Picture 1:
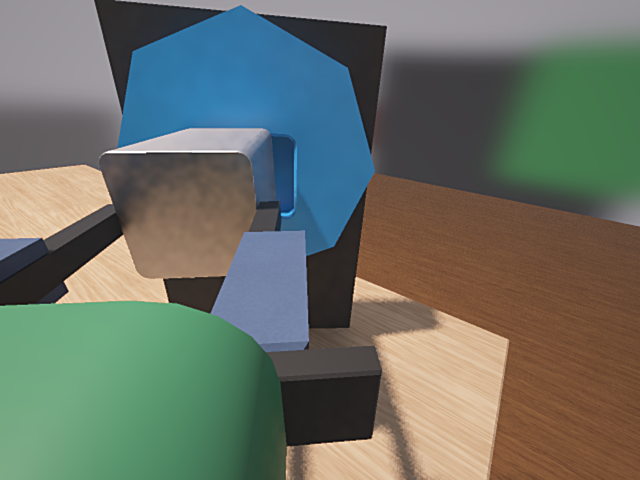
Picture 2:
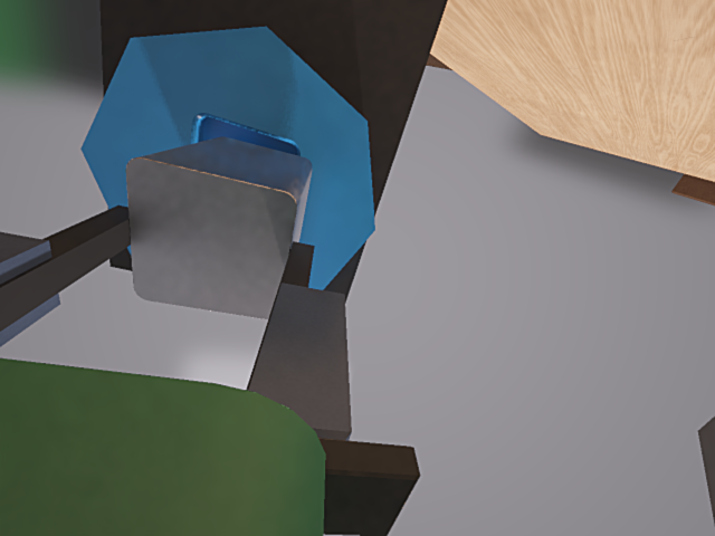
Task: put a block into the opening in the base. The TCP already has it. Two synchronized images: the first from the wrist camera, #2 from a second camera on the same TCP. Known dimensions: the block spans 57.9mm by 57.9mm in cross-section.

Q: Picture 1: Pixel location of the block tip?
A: (233, 172)
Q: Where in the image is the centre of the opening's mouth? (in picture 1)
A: (253, 178)
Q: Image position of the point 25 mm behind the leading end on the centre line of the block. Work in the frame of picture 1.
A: (224, 181)
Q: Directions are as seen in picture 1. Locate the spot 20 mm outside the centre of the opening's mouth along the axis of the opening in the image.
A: (248, 186)
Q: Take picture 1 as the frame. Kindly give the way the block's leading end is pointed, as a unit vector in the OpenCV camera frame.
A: [-0.08, -0.46, 0.89]
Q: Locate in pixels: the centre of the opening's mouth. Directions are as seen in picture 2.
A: (242, 179)
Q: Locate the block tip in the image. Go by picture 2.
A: (260, 194)
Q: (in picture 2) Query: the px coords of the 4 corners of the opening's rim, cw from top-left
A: (196, 113), (299, 146), (280, 234), (188, 210)
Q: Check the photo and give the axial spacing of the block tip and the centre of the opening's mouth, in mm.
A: 5 mm
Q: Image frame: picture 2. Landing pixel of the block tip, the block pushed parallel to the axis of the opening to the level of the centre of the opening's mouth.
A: (261, 192)
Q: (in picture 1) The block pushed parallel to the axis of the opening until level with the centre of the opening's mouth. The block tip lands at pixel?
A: (234, 170)
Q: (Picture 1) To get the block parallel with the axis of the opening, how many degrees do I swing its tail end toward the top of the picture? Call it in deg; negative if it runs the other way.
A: 0
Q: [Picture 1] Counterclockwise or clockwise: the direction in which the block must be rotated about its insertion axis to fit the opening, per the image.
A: clockwise
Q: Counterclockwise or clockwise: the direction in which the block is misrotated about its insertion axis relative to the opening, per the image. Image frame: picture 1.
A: counterclockwise
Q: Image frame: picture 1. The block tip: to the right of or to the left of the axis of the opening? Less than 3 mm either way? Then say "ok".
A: left
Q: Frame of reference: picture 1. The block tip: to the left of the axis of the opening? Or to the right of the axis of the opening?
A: left
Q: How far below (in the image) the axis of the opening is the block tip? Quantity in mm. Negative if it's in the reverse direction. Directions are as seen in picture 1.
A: -6
